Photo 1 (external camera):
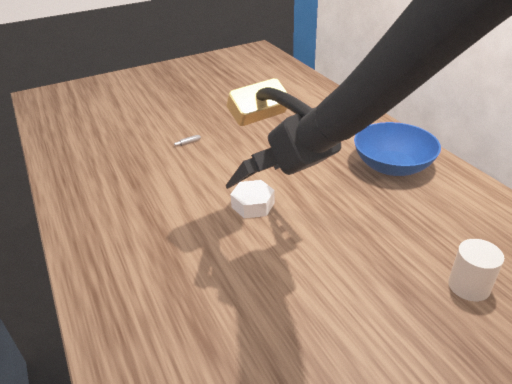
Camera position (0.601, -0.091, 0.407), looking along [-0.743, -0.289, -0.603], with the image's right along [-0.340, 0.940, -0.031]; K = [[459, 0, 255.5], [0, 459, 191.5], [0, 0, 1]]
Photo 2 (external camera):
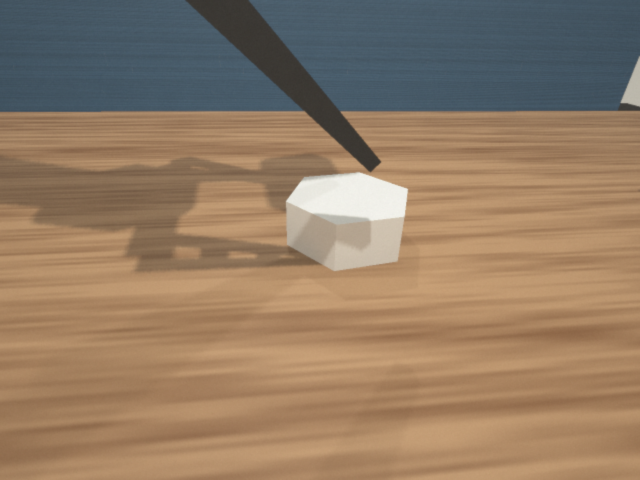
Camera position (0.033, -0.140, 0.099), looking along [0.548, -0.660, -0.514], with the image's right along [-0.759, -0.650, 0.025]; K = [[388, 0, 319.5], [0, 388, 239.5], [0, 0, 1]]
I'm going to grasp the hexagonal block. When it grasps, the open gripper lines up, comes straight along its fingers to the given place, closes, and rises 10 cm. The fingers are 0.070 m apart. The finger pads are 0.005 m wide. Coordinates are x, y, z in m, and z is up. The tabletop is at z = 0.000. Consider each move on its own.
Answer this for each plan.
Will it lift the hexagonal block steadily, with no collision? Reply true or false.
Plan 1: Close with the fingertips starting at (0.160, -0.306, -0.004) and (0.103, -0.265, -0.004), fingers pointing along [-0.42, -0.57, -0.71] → false
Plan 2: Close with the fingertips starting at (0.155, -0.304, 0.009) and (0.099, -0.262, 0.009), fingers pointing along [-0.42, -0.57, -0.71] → true
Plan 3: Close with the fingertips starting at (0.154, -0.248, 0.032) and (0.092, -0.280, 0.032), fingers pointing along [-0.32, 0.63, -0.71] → false
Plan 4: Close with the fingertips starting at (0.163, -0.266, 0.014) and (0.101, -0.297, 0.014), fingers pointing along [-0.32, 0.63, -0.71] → true
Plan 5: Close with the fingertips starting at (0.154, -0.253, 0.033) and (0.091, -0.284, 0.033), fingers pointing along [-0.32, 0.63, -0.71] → false
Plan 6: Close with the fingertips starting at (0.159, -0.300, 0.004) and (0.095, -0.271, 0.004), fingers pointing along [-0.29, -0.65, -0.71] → true
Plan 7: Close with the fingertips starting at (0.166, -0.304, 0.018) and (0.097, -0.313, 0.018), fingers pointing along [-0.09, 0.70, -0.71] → false
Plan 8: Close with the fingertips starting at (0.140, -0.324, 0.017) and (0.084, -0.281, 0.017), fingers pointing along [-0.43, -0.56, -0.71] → false
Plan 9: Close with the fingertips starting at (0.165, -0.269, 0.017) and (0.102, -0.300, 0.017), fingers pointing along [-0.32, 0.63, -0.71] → true
